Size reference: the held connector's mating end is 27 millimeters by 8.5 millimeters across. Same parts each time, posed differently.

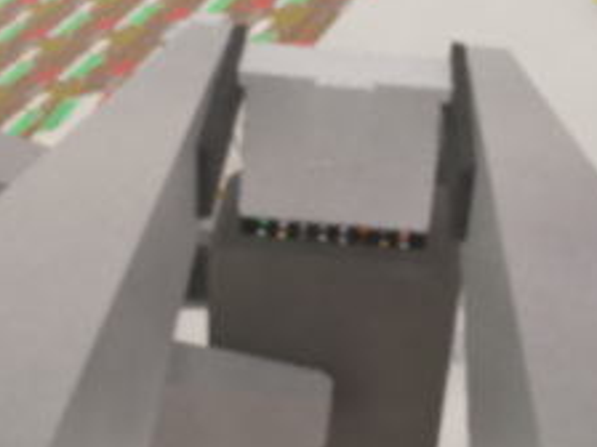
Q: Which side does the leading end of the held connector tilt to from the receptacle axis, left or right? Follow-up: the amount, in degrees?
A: 0°
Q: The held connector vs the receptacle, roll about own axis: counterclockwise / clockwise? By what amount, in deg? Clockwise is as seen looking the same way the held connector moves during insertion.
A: 0°
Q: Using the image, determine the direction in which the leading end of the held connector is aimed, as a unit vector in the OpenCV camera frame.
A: [-0.07, 0.89, 0.46]
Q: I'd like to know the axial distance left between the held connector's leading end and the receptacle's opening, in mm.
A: 3.0

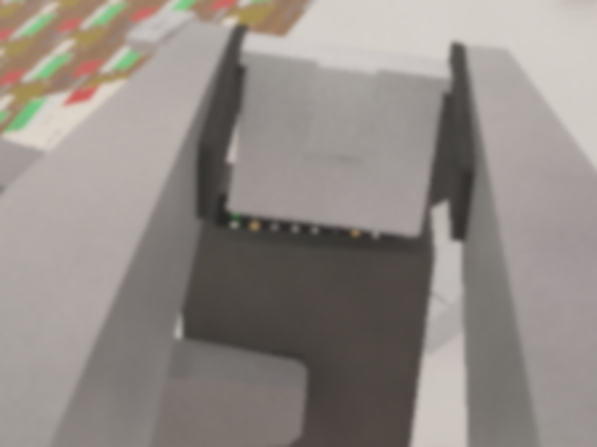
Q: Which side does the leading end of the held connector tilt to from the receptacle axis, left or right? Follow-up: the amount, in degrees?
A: 4° left
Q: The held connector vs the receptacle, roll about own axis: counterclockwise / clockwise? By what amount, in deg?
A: 0°
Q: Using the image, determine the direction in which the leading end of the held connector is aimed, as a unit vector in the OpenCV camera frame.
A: [-0.14, 0.95, 0.28]
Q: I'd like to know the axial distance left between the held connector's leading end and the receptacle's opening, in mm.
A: 4.4

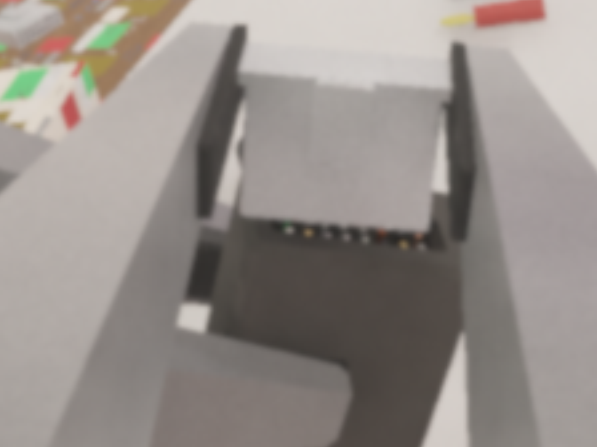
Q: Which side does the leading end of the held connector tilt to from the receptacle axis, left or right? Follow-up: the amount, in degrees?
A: 9° right
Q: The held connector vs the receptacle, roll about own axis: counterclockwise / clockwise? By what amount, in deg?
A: 10° clockwise
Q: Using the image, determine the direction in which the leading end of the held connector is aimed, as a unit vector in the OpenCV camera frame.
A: [-0.07, 0.89, 0.46]
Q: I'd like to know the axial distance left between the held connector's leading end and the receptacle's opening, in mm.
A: 5.7

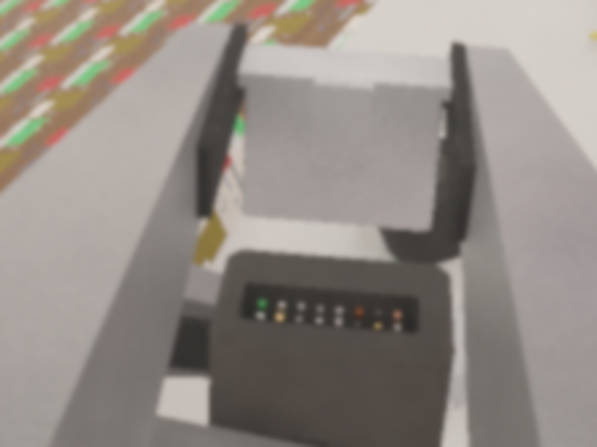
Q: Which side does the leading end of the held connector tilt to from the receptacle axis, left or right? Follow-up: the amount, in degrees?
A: 1° right
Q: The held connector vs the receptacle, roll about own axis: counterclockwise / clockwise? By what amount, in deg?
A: 0°
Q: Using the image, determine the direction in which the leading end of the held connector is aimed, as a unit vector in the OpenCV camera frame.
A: [-0.05, 0.89, 0.46]
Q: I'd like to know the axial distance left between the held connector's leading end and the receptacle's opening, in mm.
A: 18.2

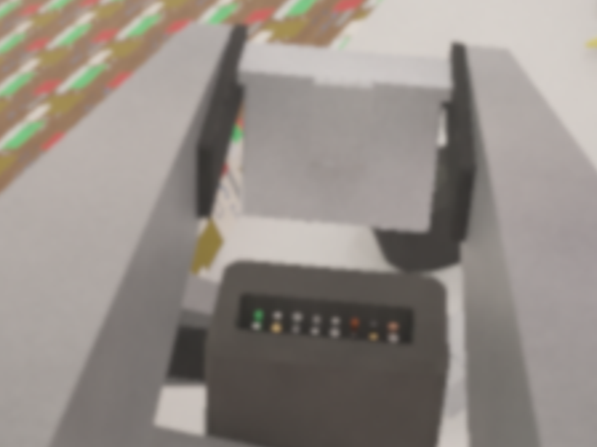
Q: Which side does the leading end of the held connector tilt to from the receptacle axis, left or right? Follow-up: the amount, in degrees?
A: 0°
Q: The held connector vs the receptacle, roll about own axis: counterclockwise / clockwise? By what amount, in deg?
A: 0°
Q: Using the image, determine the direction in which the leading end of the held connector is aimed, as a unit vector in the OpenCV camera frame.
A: [-0.07, 0.89, 0.45]
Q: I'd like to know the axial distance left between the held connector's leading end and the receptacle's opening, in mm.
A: 20.3
